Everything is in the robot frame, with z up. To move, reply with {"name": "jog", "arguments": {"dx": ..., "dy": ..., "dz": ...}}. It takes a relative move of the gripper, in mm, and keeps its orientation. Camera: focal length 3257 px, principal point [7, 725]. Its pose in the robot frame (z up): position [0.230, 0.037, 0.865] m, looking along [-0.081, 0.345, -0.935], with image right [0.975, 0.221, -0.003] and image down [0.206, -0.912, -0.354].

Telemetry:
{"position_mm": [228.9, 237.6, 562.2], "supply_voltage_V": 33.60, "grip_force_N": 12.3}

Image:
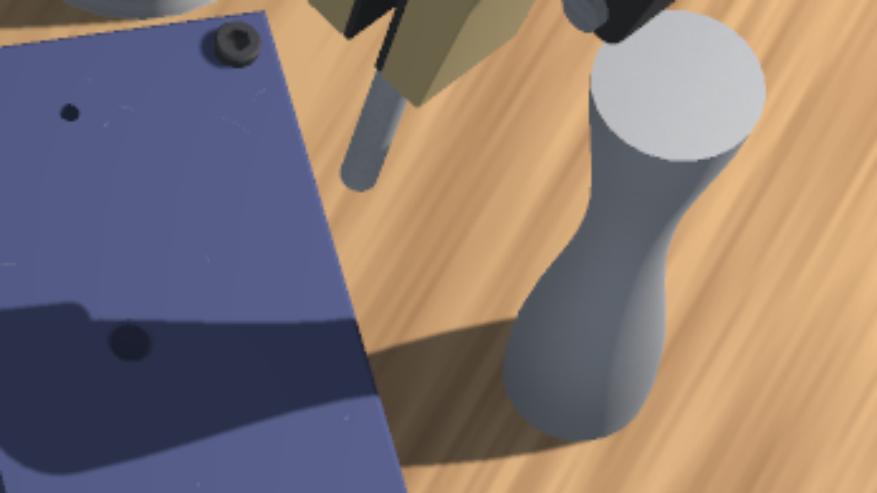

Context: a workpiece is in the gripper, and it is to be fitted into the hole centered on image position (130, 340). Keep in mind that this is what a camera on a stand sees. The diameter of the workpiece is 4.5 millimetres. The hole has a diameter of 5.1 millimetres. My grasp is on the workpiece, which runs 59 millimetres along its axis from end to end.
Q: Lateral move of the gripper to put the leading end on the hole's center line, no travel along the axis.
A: {"name": "jog", "arguments": {"dx": -20.9, "dy": -13.1, "dz": 2.6}}
